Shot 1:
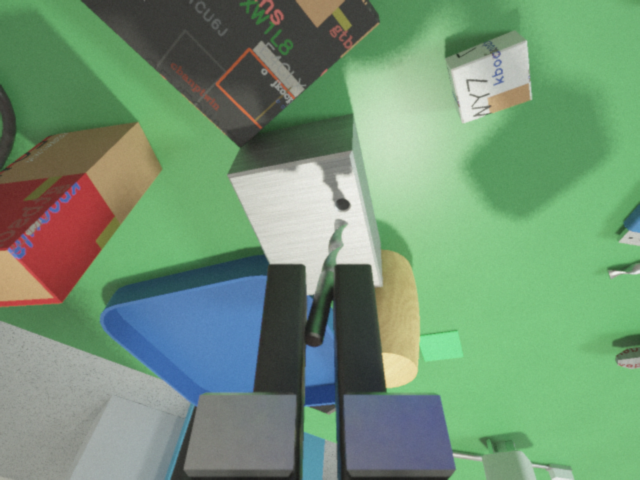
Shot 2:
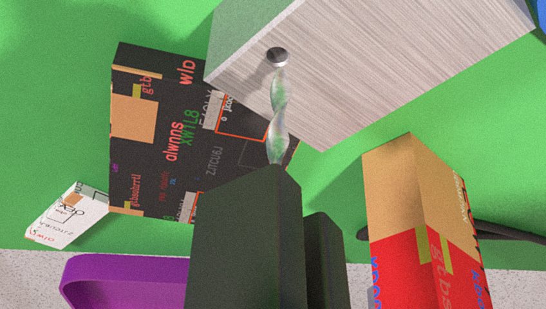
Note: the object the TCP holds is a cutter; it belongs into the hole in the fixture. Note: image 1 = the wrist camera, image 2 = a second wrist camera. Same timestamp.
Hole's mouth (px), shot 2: (277, 56)

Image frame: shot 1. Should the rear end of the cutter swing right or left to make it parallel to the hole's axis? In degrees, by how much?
Right, 6 degrees

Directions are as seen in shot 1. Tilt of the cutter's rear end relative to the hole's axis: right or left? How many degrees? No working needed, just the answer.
Left, 6 degrees
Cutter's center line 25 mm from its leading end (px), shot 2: (276, 151)

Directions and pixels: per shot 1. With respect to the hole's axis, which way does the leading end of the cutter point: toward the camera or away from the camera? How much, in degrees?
Away, 6 degrees
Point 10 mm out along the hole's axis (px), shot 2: (276, 81)
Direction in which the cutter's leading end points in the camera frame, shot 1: [0.18, -0.57, 0.80]
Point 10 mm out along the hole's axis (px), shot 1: (341, 219)

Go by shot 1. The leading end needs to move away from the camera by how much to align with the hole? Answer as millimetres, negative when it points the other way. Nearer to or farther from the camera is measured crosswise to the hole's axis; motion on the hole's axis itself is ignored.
-2.3

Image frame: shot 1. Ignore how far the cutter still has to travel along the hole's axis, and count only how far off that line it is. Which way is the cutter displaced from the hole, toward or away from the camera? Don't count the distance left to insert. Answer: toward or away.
away
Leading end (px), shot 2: (282, 74)
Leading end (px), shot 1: (341, 222)
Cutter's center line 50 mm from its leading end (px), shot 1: (321, 305)
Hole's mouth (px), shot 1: (342, 205)
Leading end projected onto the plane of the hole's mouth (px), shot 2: (283, 53)
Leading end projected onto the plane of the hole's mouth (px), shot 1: (342, 209)
